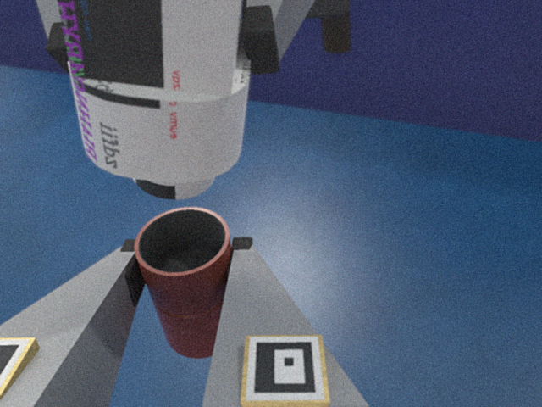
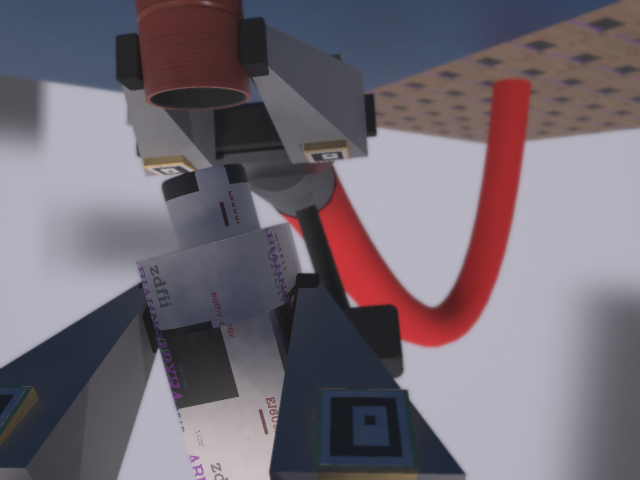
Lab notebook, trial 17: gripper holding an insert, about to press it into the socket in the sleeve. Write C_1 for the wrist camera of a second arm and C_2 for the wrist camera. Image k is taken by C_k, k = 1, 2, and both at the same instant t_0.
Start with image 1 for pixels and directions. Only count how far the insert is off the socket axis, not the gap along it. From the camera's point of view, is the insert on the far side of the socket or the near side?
The far side
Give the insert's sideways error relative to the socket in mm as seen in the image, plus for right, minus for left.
+2 mm
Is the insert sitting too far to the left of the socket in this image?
No
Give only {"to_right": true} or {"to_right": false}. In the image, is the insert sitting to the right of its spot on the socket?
{"to_right": true}
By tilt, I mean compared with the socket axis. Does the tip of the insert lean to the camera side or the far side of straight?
It leans to the far side, by 4°.
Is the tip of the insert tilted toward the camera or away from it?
away
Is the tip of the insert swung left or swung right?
It's swung left.
